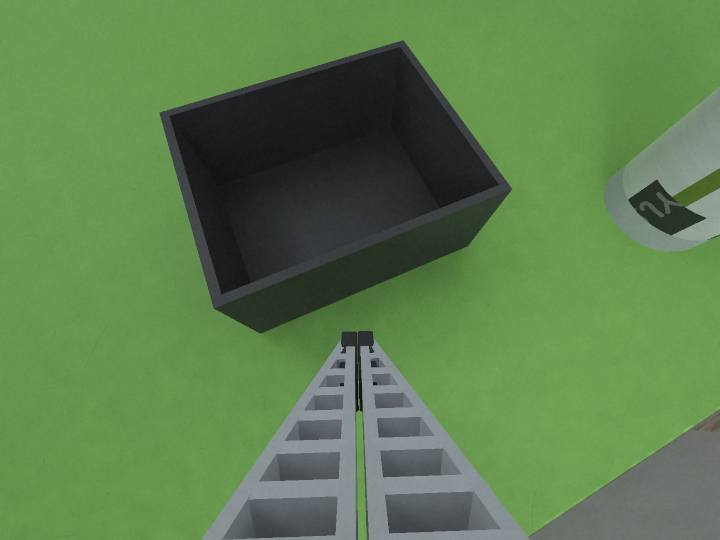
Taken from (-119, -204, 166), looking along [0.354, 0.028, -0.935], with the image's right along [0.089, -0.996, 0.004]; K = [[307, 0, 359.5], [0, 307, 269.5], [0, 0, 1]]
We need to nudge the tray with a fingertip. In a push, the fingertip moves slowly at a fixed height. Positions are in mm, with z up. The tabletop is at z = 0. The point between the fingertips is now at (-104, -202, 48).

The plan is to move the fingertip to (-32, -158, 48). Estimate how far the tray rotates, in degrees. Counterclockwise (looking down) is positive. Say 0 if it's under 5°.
-28

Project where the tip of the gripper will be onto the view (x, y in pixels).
(278, 178)

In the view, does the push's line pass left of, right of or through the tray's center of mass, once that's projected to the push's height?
Left of it

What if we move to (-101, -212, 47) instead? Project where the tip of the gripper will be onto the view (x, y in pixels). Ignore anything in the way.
(385, 339)

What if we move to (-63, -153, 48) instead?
(253, 236)

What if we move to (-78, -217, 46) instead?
(399, 283)

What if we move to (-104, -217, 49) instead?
(398, 347)
